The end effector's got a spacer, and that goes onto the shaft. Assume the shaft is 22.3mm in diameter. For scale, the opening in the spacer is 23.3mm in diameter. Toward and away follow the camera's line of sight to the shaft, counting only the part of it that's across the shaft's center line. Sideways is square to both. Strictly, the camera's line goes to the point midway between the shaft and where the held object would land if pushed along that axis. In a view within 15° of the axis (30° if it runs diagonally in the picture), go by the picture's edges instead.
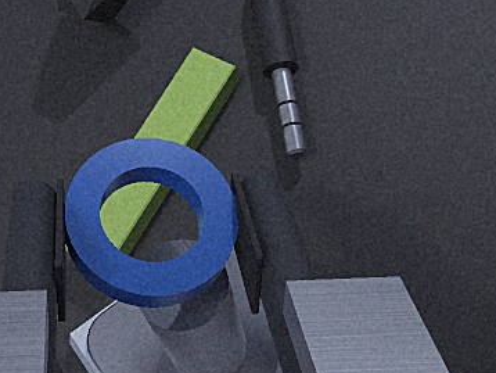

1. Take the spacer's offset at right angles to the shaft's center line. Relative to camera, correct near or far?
Near
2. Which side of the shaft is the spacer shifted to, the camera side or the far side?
The far side, 11.3 mm.
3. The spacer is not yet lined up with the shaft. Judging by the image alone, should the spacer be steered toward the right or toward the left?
Toward the right
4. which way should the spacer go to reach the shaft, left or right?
right
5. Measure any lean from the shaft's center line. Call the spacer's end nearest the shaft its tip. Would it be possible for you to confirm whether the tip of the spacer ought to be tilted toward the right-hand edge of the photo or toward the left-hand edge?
It ought to be tilted toward the right-hand edge.
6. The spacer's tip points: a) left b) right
a
